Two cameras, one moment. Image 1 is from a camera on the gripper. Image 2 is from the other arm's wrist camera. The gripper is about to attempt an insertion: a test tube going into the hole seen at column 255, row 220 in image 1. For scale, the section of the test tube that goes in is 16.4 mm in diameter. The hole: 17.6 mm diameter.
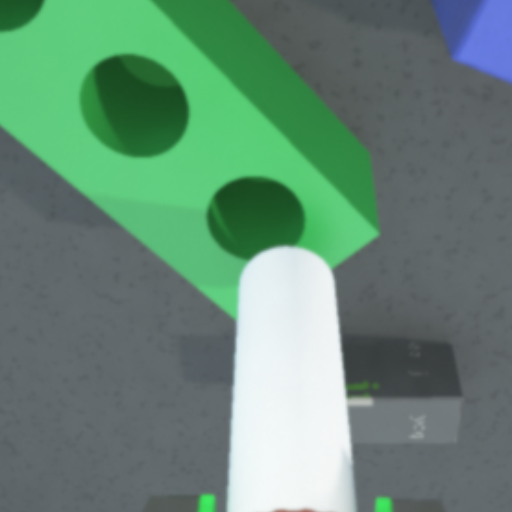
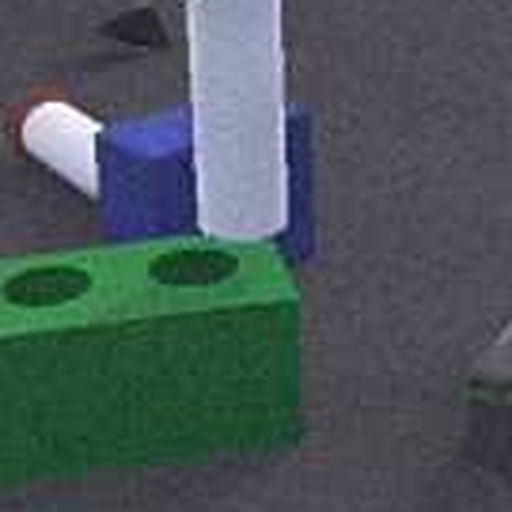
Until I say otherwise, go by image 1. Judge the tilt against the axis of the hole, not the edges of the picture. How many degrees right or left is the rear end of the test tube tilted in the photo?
2° right.

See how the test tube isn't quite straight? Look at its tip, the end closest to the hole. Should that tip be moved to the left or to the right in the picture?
Right

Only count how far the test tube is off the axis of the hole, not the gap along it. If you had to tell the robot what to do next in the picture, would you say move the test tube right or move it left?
I'd say move it left.

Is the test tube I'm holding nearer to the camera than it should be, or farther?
It's farther than it should be.

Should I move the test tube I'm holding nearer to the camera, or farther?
I should move it nearer.

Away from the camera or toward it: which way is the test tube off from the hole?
away
